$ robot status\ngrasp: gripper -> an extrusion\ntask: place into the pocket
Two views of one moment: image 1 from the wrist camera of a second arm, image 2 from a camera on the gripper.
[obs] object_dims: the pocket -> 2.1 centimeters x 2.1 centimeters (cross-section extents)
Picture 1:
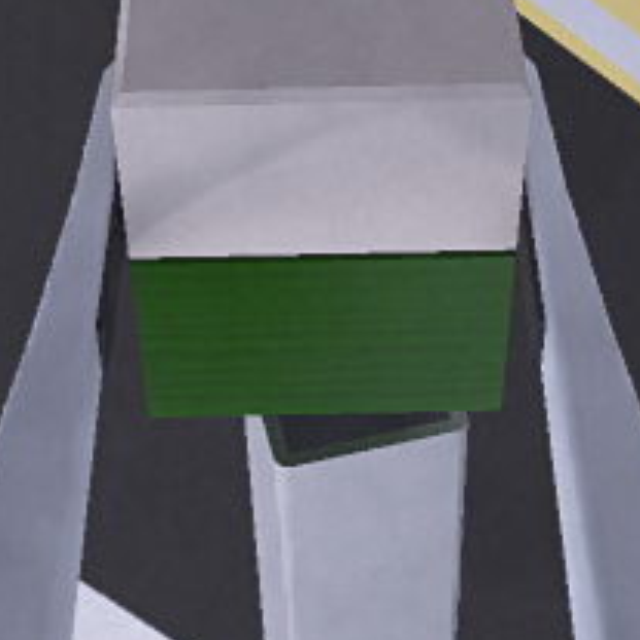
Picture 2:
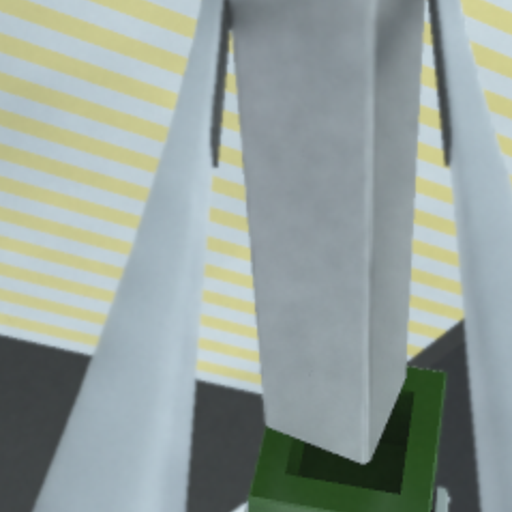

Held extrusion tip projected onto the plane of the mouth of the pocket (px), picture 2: (335, 434)
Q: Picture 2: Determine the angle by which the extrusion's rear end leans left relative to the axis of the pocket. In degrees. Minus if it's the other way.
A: 0.8
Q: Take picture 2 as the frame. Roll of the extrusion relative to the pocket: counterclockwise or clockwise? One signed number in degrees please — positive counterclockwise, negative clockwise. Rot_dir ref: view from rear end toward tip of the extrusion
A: -12.9
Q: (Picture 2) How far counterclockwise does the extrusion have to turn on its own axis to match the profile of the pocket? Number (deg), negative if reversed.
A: 12.9
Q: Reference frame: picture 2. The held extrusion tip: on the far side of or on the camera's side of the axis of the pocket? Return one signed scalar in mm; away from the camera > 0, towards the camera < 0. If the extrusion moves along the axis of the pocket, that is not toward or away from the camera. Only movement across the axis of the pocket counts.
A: -0.7
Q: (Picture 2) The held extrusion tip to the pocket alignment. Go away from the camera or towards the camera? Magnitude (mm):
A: Away, 0.7 mm
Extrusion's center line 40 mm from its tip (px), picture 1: (353, 586)
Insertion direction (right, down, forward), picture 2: [0.02, 0.76, 0.65]
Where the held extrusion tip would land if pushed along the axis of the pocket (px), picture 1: (349, 293)
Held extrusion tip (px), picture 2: (336, 397)
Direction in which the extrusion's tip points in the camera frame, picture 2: [0.03, 0.76, 0.65]
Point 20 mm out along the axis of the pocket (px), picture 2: (353, 370)
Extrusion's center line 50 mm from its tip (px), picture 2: (333, 213)
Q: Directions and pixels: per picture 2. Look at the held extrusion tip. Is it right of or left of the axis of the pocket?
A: Left
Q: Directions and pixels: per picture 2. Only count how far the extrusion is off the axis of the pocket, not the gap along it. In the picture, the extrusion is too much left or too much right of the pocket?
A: Too much left
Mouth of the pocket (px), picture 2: (351, 431)
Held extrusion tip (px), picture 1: (349, 372)
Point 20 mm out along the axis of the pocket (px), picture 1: (322, 411)
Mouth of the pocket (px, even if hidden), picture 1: (320, 285)
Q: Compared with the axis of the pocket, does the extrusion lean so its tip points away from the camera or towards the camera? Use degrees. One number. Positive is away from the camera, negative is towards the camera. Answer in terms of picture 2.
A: -0.2
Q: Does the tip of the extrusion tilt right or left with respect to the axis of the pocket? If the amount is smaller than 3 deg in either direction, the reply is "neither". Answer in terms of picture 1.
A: neither
